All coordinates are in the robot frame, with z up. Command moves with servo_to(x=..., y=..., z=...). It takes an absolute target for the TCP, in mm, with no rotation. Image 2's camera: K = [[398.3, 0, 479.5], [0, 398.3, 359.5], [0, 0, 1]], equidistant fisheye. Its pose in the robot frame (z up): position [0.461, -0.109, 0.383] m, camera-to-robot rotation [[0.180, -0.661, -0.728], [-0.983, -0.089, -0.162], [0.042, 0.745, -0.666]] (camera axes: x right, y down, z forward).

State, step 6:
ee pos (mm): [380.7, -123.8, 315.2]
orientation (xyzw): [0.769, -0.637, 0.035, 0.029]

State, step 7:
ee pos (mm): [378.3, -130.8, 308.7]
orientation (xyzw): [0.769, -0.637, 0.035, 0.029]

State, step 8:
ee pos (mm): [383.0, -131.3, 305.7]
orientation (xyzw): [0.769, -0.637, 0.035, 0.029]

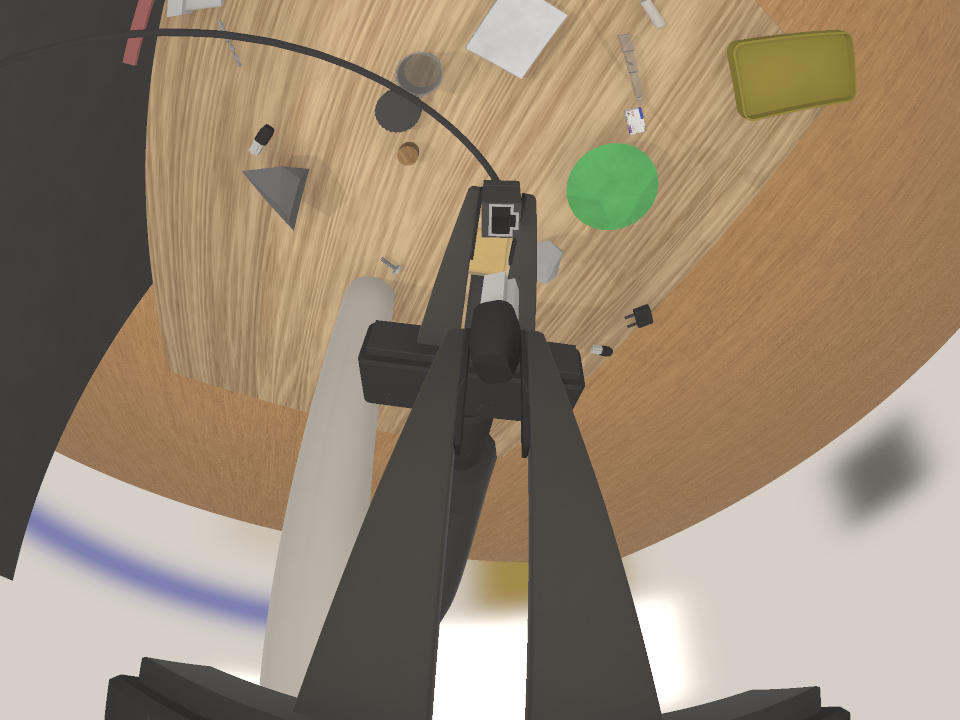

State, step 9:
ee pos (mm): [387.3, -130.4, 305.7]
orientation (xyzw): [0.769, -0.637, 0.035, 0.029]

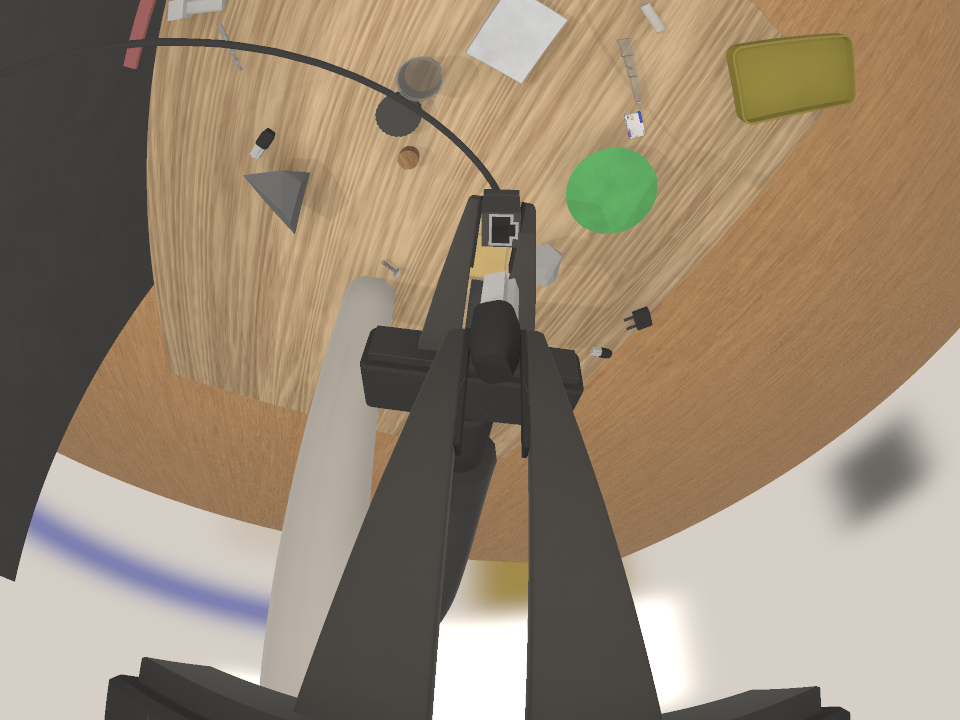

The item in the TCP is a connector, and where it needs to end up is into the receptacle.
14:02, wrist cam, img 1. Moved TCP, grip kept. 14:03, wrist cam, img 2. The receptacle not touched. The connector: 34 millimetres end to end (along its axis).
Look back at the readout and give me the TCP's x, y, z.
[387.3, -130.4, 305.7]
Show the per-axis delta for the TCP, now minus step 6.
[6.6, -6.6, -9.5]
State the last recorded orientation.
[0.769, -0.637, 0.035, 0.029]
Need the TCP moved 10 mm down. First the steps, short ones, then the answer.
Now at [387.3, -130.4, 305.7]
Move by [0.0, 0.0, -10.0]
x: 387.3 + 0.0 = 387.3
y: -130.4 + 0.0 = -130.4
z: 305.7 - 10.0 = 295.7
Answer: servo_to(x=387.3, y=-130.4, z=295.7)
